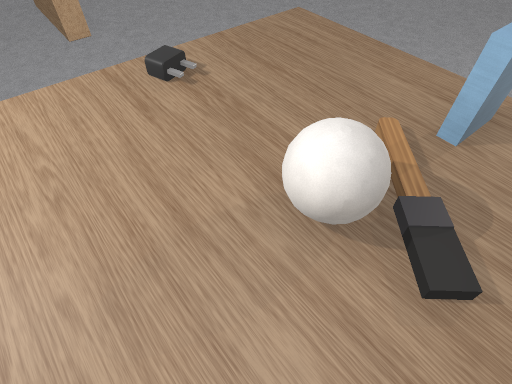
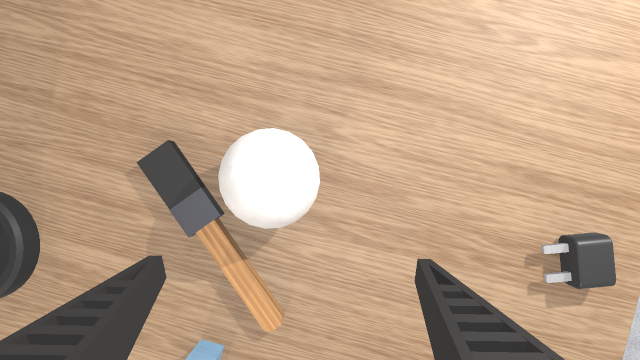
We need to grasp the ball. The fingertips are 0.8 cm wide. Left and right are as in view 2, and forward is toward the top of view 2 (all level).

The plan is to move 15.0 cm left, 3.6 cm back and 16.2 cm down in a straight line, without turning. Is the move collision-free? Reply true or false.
true
